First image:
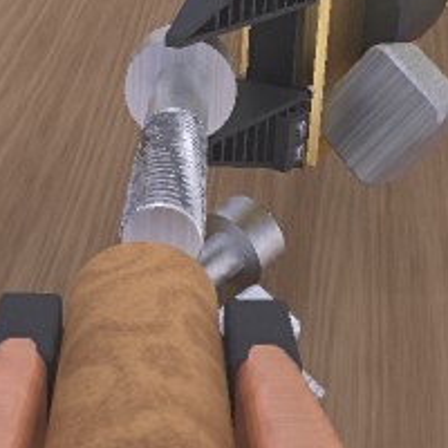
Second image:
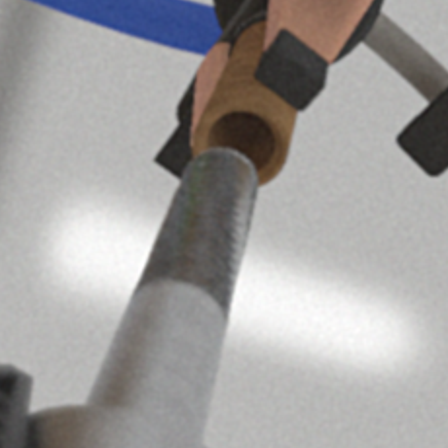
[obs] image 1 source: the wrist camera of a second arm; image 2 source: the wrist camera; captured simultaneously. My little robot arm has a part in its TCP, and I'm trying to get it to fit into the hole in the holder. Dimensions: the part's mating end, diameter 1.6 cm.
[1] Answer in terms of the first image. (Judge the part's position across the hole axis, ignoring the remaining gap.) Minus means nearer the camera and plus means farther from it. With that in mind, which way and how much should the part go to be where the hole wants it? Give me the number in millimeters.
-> -2.4 mm
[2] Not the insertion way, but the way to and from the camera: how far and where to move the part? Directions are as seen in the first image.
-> 2.4 mm closer to the camera
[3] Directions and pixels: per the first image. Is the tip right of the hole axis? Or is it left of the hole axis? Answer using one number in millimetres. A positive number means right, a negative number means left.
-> 2.9
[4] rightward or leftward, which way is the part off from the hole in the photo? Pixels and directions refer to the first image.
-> rightward
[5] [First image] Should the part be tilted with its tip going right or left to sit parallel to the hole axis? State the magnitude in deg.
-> right, 4 degrees
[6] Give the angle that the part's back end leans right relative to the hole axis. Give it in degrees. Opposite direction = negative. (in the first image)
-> 4
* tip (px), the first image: [161, 242]
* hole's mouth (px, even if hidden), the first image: [143, 307]
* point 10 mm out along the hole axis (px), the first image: [144, 272]
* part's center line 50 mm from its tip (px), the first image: [174, 137]
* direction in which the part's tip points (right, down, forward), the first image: [-0.08, 0.29, -0.95]
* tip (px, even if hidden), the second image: [220, 182]
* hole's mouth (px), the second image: [239, 147]
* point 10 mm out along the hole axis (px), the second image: [232, 166]
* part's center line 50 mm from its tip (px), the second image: [174, 327]
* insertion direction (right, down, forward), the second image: [0.27, -0.63, 0.73]
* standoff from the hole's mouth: 24.6 mm
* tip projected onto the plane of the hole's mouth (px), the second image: [239, 132]
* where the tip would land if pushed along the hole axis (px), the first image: [161, 320]
